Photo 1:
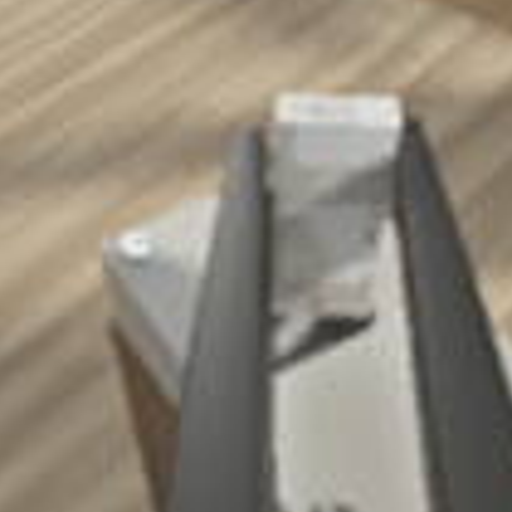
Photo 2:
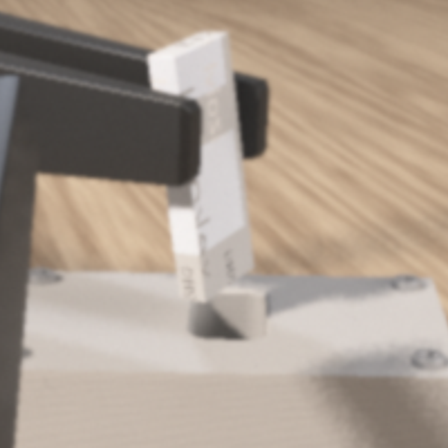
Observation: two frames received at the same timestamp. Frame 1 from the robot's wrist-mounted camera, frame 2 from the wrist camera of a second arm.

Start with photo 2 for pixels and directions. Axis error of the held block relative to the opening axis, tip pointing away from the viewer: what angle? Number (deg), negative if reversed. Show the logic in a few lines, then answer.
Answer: If it were straight, the held block would be seen about 70° from end-on
It's seen about 68° from end-on
Its back end leans 70 - 68 = 2° toward the viewer, so its tip points away from the viewer
Answer: 2
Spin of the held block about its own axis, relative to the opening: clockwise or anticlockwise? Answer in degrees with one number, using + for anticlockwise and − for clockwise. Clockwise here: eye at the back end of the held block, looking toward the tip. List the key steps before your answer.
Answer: Across its tip, its midline runs from (205, 281) to (230, 284)
Matched to the opening, that would run from (203, 284) to (232, 281)
So it's rolled about 30° clockwise
Answer: -30
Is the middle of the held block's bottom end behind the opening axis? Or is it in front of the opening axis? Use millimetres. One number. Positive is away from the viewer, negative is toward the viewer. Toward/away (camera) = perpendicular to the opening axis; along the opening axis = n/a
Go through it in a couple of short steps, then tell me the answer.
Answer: Photo 2: tip at (218, 283), opening at (229, 312)
Photo 1: tip at (318, 303), opening at (301, 326)
Let g be the gap along the axis, d the offset away from photo 2's camera, and s the offset to the right in photo 2
s ≈ -2.2 mm
In photo 2 it looks 5.2 mm out along the axis: 0.93 g + 0.36 d = 5.2
In photo 1 it looks 3.0 mm across the axis (right is positive): -0.87 d - 0.5 s = 3.0
Solving: g = 6.4 mm, d = -2.2 mm
Answer: -2.2
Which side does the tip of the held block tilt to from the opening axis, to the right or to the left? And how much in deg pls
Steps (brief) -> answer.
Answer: Tip at (218, 283)
30 mm back along its center line: (198, 120)
If it were straight, that would be at (219, 117)
The difference has a component of 20.9 px to the left
At about 5.88 px/mm, that's 20.9 / 5.88 = 3.6 mm
Its back end leans asin(3.6 / 30) = 7° that way, so its tip points to the right
Answer: Right, 7°
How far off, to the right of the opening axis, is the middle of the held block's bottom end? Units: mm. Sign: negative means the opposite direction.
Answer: -2.2
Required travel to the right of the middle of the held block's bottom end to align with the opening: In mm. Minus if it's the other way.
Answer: 2.2
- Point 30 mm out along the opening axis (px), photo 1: (293, 195)
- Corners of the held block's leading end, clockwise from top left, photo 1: (267, 290), (366, 291), (368, 316), (267, 315)
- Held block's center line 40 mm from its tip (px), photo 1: (336, 125)
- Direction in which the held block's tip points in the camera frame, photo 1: [-0.06, 0.62, 0.78]
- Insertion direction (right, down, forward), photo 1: [0.04, 0.69, 0.73]
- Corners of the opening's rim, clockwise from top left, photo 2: (196, 288), (266, 290), (266, 339), (189, 337)
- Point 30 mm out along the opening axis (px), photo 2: (231, 151)
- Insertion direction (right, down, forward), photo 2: [-0.01, 0.94, 0.33]
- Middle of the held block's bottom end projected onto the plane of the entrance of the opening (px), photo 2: (217, 317)
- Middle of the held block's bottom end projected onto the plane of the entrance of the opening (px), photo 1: (319, 329)
